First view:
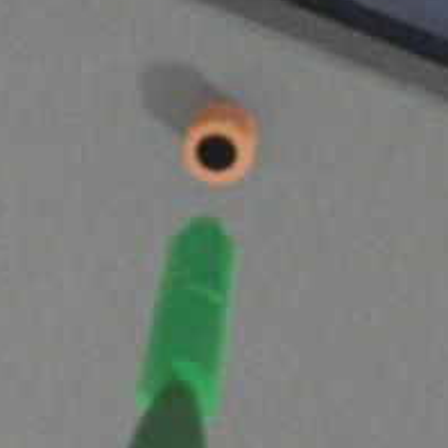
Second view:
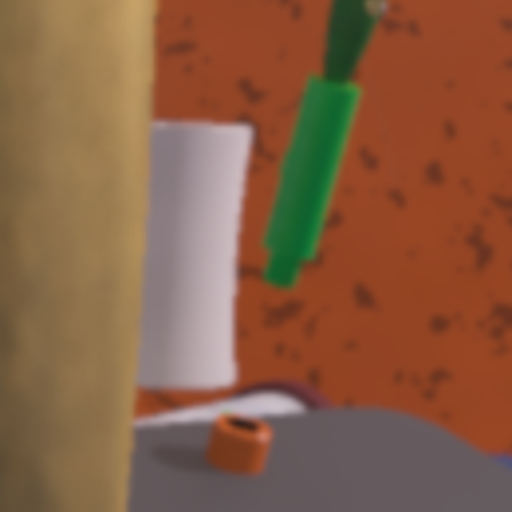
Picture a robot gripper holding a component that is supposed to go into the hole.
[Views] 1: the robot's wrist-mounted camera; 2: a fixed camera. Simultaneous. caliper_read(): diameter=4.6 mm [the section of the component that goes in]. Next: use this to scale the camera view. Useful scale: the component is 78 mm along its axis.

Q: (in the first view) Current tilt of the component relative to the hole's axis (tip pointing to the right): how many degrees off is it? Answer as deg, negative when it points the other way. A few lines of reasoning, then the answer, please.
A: Tip at (205, 231)
30 mm back along its center line: (175, 408)
If it were straight, that would be at (159, 405)
The difference has a component of 16.4 px to the right
At about 11.97 px/mm, that's 16.4 / 11.97 = 1.4 mm
Its tail end leans asin(1.4 / 30) = 3° that way, so its tip points to the left
Answer: -3
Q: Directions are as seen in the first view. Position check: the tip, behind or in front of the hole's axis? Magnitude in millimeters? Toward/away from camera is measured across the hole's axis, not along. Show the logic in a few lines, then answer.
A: The first view: tip at (205, 231), hole at (216, 153)
The second view: tip at (278, 283), hole at (243, 424)
Let g be the gap along the axis, d the offset away from the first view's camera, and s the offset to the right in the first view
s ≈ 1.1 mm
In the first view it looks 8.2 mm out along the axis: 0.45 g + 0.9 d - 0.01 s = 8.2
In the second view it looks 19.5 mm out along the axis: 0.94 g - 0.21 d + 0.27 s = 19.5
Solving: g = 20.2 mm, d = -1.0 mm
Answer: 1.0 mm in front
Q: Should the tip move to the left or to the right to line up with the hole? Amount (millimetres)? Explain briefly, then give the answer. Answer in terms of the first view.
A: Tip at (205, 231), hole at (216, 153)
Gap along the axis ≈ 20.3 mm
Pushed straight in, it lands at (227, 148)
Its miss has a component of 9.6 px to the right
Scale that way ≈ 8.47 px/mm
Offset = 9.6 / 8.47 = 1.1 mm
Answer: 1.1 mm left
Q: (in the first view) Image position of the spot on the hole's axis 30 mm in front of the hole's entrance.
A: (179, 285)
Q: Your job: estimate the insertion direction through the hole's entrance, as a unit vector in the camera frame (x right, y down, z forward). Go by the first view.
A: [0.07, -0.36, 0.93]
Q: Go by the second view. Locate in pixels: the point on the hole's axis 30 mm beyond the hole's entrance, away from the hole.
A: (295, 218)
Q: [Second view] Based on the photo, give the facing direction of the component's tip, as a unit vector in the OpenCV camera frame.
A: [-0.26, 0.91, 0.33]
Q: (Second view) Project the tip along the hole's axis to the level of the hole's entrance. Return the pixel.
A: (243, 420)
